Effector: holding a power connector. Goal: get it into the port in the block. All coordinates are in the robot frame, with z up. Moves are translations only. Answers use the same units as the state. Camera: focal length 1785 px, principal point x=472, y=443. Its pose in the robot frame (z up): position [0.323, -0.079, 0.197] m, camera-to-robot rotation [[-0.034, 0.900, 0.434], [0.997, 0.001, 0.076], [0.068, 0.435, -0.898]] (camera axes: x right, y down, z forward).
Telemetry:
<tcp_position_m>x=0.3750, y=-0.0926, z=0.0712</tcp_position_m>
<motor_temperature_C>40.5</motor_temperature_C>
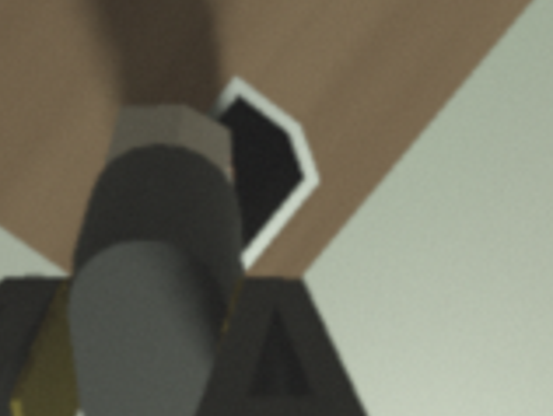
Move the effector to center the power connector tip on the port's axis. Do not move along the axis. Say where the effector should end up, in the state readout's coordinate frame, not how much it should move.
x=0.3774, y=-0.0890, z=0.0712
